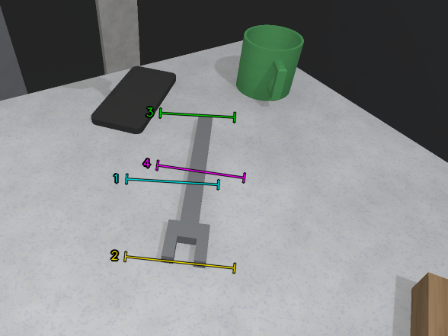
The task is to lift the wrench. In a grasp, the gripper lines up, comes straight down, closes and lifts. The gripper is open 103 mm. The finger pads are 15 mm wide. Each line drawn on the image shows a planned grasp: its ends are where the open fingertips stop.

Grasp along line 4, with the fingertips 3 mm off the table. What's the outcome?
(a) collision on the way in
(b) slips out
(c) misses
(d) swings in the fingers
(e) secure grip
e
